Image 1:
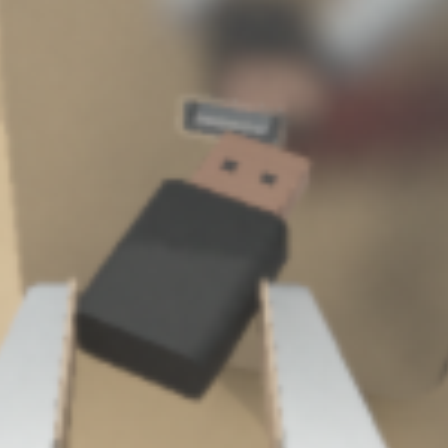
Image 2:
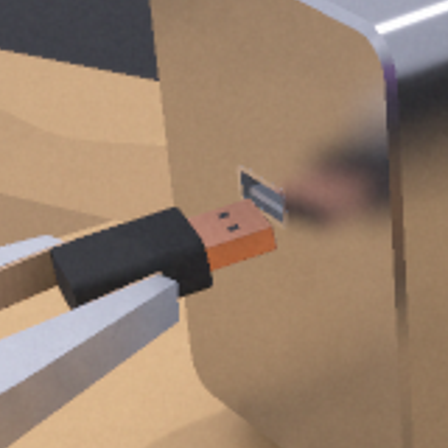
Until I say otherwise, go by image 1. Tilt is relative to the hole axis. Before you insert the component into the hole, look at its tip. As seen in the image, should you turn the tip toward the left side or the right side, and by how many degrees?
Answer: The left side, 14 degrees
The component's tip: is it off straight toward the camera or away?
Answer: Toward, by 8°.
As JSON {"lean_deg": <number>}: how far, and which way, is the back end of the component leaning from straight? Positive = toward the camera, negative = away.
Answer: {"lean_deg": -8}
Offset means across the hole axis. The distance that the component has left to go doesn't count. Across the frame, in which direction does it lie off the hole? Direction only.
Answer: right
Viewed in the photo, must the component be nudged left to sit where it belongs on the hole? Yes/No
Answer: Yes
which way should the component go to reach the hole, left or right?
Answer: left
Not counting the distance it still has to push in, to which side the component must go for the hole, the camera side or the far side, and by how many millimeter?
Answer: To the camera side, 1 mm.
